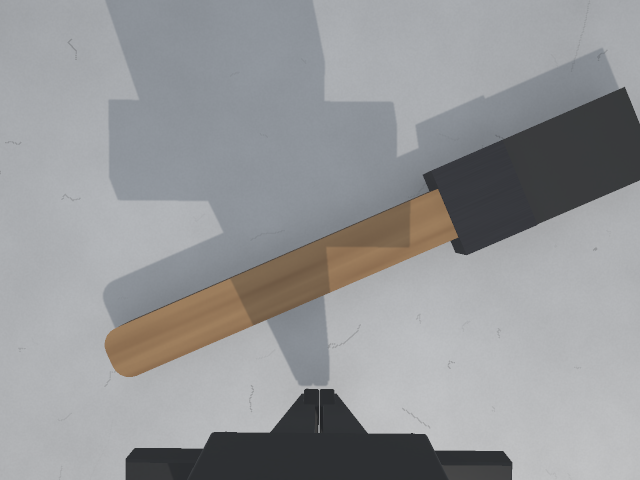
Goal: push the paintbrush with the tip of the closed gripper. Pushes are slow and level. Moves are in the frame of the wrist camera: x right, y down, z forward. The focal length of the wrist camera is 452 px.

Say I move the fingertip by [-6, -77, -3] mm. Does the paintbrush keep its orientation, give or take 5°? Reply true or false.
false

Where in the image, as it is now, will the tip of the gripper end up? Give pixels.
[302, 185]

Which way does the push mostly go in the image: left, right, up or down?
up

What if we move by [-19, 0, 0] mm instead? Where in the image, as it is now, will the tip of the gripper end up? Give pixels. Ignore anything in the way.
[266, 402]

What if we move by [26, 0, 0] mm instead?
[392, 402]
